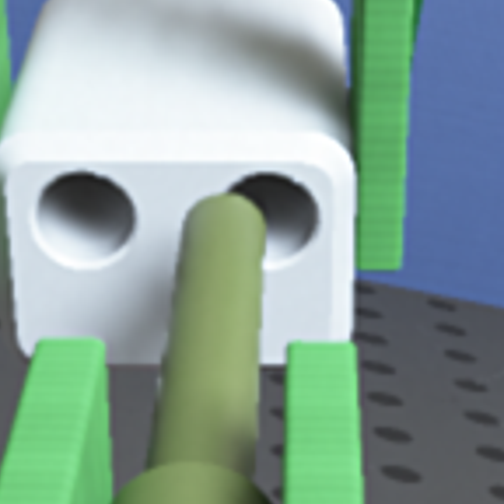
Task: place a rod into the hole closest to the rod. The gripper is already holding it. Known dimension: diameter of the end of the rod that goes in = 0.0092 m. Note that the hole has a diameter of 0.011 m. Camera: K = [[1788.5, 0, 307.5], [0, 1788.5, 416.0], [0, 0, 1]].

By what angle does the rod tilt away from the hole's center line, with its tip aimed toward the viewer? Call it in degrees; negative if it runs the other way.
-2
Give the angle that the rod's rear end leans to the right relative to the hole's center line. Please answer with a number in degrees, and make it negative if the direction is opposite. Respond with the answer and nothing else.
-1
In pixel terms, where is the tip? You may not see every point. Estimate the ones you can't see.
(224, 229)
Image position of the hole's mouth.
(267, 221)
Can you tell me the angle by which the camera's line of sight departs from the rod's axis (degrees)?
24°
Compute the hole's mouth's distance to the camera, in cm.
20.1 cm
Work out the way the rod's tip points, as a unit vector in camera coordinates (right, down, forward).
[0.00, -0.49, 0.87]
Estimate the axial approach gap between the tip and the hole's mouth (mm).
5.3 mm
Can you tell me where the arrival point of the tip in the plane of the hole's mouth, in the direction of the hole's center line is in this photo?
(225, 208)
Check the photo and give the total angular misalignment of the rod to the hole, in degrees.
2°
